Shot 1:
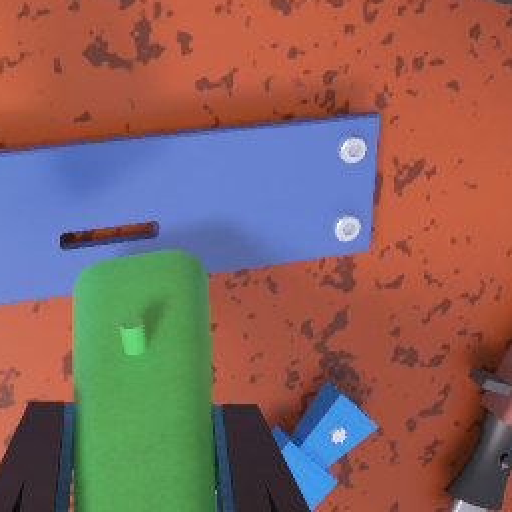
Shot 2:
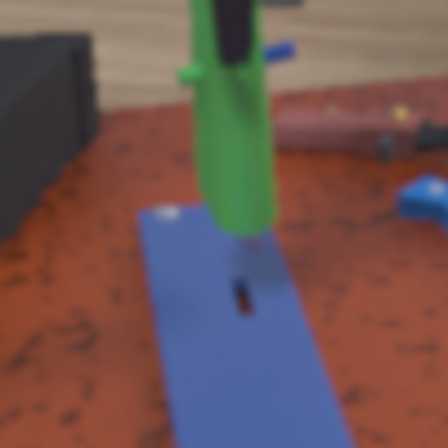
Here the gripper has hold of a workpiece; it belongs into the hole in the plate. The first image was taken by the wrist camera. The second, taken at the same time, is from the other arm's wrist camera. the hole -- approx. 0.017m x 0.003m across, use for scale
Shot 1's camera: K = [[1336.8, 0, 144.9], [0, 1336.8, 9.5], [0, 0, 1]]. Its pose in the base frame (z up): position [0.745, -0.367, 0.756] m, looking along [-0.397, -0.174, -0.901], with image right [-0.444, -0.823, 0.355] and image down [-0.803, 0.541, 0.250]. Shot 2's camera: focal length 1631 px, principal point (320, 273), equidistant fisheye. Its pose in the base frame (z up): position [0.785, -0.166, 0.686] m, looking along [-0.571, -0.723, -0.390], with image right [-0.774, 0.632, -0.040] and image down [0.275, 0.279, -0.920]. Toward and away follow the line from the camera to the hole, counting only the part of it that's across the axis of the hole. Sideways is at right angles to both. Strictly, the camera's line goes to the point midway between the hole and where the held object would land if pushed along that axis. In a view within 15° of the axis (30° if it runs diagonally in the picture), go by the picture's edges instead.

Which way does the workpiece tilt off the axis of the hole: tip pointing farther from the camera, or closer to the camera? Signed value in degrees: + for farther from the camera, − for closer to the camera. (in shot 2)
20
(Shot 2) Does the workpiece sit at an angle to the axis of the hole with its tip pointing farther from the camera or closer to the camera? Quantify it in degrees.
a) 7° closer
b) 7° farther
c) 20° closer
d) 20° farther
d
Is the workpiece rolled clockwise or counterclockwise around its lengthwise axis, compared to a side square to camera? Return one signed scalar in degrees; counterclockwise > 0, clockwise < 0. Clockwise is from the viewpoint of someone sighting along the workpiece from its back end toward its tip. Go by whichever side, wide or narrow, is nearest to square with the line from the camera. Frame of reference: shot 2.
16
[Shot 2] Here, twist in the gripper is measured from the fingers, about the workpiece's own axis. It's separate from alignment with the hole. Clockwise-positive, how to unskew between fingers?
+11°
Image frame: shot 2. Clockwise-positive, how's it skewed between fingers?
-11°
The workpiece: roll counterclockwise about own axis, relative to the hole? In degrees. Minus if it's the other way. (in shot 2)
11
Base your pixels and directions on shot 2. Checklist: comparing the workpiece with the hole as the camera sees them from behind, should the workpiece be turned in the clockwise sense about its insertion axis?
Yes
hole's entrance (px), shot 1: (110, 235)
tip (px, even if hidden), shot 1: (140, 271)
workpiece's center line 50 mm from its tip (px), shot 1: (143, 453)
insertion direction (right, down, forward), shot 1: [-0.36, -0.25, 0.90]
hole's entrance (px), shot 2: (242, 296)
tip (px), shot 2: (238, 225)
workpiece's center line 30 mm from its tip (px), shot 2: (229, 85)
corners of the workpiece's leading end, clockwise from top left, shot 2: (217, 198), (230, 195), (259, 252), (245, 255)
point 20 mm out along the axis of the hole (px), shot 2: (235, 188)
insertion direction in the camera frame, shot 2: [0.04, 0.92, 0.39]
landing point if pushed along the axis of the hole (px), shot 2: (242, 295)
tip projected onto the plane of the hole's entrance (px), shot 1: (111, 235)
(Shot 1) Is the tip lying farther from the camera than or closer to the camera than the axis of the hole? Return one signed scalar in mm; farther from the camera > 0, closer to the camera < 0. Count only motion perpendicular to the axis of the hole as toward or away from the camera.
0.1
